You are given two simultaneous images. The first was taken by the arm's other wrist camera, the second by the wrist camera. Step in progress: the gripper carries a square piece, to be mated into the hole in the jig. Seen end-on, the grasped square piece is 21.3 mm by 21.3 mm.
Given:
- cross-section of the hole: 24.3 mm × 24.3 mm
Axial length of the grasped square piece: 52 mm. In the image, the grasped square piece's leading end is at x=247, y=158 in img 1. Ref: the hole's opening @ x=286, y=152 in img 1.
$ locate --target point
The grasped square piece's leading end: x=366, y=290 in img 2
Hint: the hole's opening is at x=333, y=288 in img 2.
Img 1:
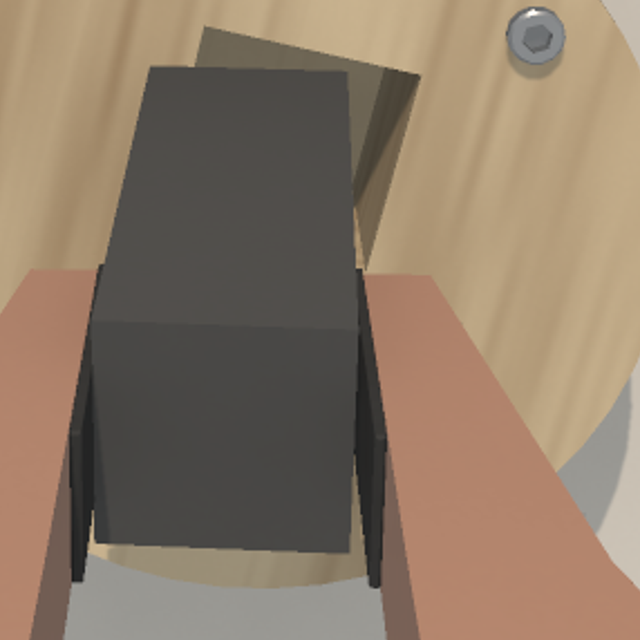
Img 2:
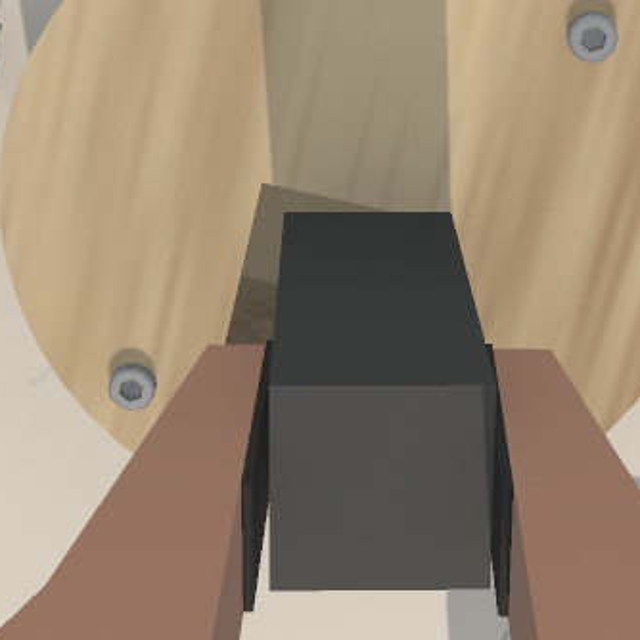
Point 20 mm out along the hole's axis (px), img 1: x=291, y=229
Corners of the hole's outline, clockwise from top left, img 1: x=204, y=25, x=421, y=75, x=365, y=273, x=154, y=226
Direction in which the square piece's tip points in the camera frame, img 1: [0.05, -0.32, 0.95]
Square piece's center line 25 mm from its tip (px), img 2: x=372, y=370
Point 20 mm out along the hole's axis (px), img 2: x=327, y=358
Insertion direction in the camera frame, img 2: [0.01, -0.27, 0.96]
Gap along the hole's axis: 1.2 mm
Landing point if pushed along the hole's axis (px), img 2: x=367, y=286
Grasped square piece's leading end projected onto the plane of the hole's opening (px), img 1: x=247, y=153

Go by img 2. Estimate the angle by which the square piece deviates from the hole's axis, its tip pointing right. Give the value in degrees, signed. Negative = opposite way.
-2

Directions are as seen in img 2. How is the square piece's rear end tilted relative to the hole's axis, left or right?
Right

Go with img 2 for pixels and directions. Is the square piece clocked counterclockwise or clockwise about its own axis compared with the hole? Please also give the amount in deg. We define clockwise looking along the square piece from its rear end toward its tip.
13 degrees counterclockwise

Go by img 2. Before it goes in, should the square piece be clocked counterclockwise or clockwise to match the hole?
clockwise

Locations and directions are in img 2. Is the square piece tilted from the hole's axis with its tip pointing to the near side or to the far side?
Far side

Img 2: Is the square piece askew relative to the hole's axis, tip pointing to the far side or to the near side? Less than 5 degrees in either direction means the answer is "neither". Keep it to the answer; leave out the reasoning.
neither
